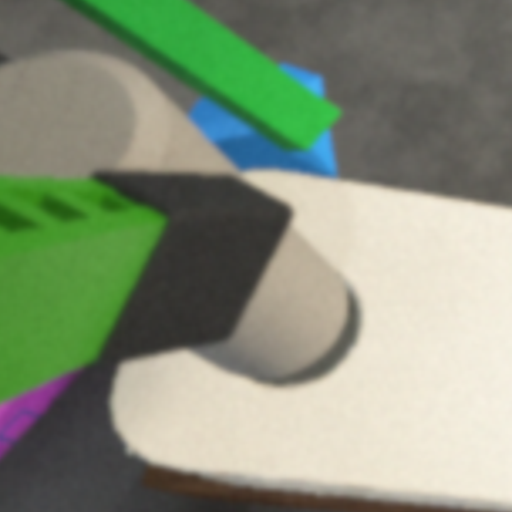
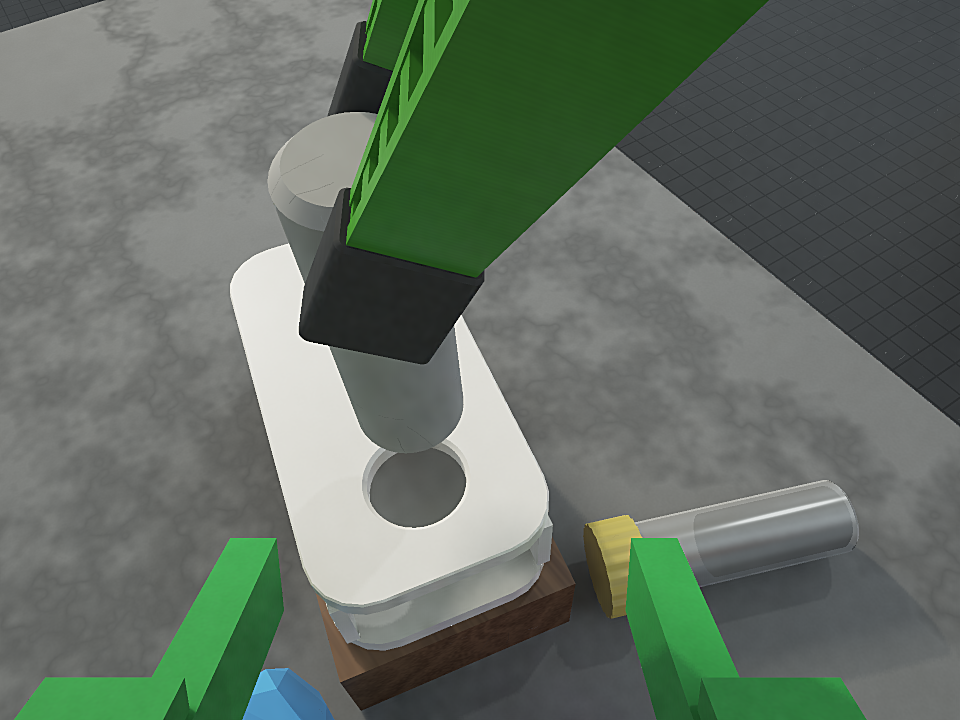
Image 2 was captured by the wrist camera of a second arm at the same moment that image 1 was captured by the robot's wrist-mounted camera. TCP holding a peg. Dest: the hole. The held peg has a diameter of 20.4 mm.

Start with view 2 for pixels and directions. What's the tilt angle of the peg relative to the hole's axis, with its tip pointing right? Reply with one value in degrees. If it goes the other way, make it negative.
+1

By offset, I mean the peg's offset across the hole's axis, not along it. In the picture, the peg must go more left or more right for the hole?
More left

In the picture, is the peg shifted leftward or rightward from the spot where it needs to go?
It's shifted rightward.

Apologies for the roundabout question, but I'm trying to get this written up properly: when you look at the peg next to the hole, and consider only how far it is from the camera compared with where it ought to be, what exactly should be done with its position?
Move it closer to the camera

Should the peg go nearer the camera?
Yes

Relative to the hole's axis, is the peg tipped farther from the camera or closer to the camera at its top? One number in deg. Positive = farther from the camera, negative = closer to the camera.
-4

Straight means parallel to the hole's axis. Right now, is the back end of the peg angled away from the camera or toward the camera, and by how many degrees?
Toward the camera, 4 degrees
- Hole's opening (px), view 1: (288,324)
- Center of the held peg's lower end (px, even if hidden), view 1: (277,315)
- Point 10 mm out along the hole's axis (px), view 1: (270,309)
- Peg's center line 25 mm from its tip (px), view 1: (207,261)
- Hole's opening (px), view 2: (416,479)
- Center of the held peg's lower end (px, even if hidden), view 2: (411,409)
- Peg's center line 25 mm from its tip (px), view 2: (392,335)
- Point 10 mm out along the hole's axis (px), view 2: (410,455)
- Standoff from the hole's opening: 19.0 mm
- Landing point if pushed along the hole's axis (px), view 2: (421,458)
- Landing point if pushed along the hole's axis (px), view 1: (311,342)

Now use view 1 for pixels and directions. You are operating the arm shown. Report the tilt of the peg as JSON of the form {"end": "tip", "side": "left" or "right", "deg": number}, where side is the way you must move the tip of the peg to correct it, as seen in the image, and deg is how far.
{"end": "tip", "side": "left", "deg": 4}
